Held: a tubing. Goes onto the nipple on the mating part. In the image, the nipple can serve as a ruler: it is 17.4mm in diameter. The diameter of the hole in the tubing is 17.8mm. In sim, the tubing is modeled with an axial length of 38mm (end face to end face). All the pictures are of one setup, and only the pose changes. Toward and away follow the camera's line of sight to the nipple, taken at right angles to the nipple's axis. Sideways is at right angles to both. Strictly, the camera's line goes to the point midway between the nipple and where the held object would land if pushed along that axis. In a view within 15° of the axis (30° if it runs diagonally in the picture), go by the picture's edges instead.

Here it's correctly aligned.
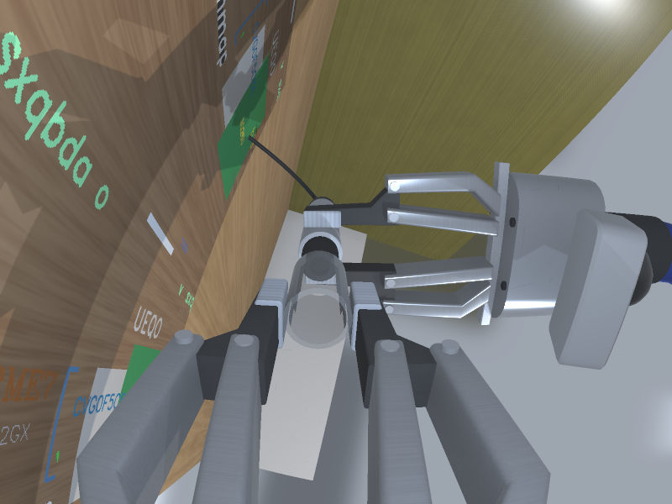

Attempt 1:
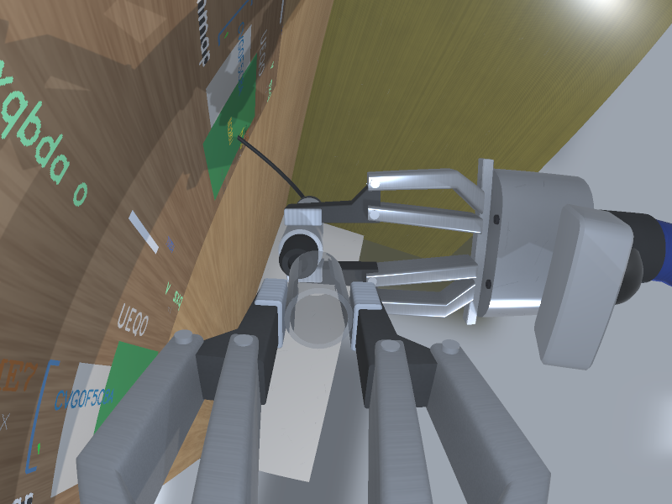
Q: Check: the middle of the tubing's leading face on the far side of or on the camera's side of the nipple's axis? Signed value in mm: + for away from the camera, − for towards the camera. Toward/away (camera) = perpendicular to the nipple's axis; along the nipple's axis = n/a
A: 0

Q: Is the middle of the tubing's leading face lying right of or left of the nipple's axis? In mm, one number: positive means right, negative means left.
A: 8

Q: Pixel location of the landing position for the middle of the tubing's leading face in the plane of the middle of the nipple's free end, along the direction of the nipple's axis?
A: [316, 266]

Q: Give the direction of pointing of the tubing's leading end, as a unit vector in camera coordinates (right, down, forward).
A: [-0.08, -0.30, 0.95]

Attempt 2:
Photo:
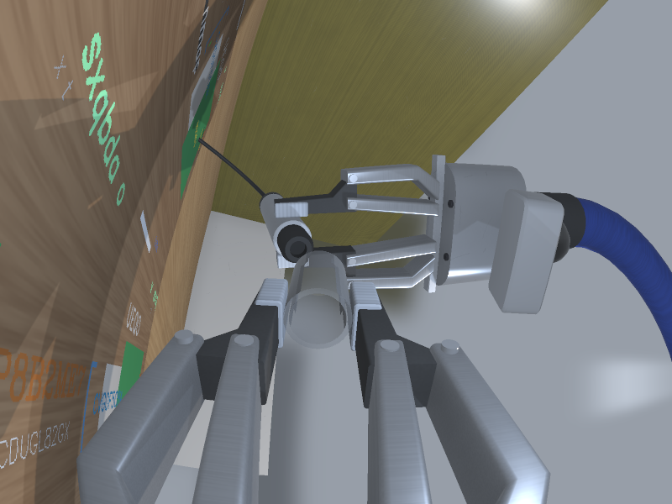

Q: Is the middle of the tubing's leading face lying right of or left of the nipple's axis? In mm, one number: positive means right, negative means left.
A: 2

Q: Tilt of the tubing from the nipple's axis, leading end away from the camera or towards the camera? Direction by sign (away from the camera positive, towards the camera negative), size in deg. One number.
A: 7

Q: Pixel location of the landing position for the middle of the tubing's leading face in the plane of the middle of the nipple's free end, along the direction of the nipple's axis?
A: [301, 248]

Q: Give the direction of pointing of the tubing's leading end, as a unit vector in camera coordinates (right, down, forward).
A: [-0.03, -0.30, 0.95]

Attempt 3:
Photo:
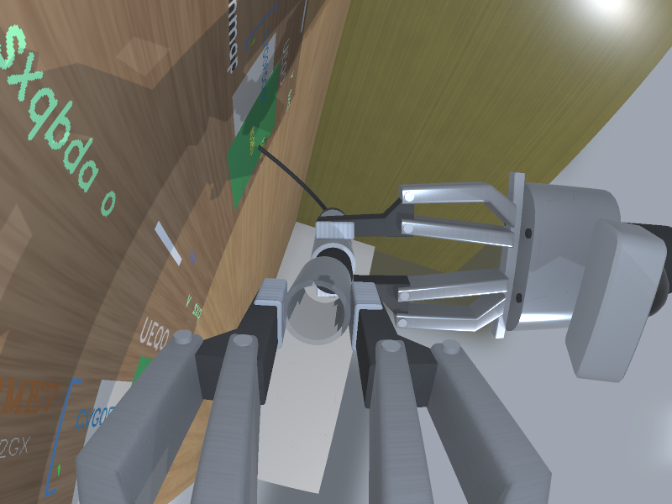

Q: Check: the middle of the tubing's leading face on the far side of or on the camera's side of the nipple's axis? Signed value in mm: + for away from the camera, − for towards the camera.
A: 0

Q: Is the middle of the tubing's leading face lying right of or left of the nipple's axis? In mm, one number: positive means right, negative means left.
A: -3

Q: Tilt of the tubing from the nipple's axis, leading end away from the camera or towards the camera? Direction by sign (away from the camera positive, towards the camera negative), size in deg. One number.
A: 5

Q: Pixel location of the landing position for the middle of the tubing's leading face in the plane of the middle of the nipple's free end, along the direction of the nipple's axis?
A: [325, 277]

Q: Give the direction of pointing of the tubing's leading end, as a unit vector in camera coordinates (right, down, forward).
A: [0.04, -0.18, 0.98]
